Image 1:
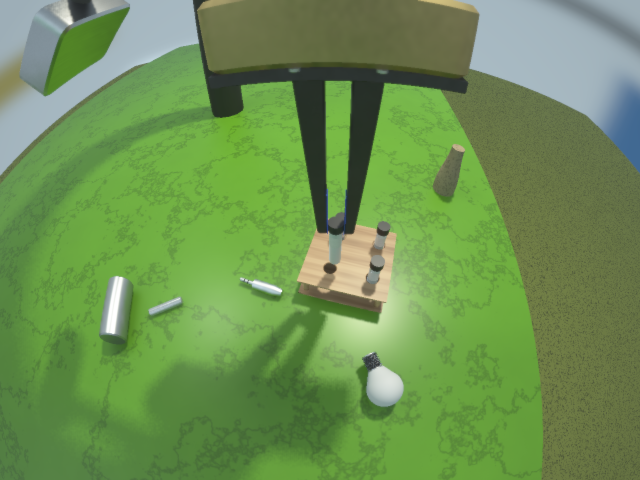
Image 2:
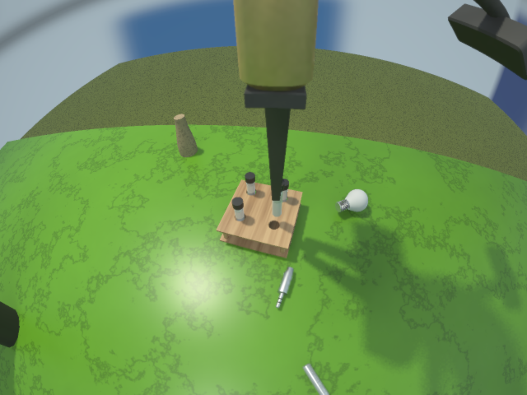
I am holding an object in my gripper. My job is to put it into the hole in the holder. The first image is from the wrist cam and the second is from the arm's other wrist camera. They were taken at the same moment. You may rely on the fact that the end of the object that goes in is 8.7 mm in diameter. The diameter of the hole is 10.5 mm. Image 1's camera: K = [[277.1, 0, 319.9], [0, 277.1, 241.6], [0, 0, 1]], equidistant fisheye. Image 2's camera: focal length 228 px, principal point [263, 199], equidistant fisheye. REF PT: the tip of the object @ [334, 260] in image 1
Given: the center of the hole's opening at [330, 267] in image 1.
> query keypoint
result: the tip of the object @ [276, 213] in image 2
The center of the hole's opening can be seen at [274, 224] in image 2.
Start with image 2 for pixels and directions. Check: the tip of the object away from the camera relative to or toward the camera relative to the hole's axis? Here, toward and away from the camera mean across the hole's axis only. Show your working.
Image 2: bottom at [276, 213], hole at [274, 224]
Image 1: bottom at [334, 260], hole at [330, 267]
Let g be the gap along the axis, d the offset away from image 2's camera, and s the offset to the right in image 2
s ≈ 2.0 mm
In image 2 it looks 10.3 mm out along the axis: 0.56 g + 0.83 d - 0.01 s = 10.3
In image 1 it looks 3.2 mm across the axis (right is positive): 1.0 d + 0.04 s = 3.2
Solving: g = 13.8 mm, d = 3.1 mm
Final answer: away
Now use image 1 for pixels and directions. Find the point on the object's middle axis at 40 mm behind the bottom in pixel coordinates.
[335, 224]
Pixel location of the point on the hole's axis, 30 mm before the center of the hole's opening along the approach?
[331, 244]
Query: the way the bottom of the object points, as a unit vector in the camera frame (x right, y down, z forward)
[0.02, 0.62, 0.78]
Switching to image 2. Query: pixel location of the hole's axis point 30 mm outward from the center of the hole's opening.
[274, 204]
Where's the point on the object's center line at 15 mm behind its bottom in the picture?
[277, 203]
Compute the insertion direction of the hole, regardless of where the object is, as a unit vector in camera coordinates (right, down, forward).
[0.02, 0.65, 0.76]
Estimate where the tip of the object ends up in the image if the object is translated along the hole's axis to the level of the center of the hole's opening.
[276, 222]
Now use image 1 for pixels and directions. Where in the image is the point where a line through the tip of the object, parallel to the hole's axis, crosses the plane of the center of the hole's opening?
[333, 270]
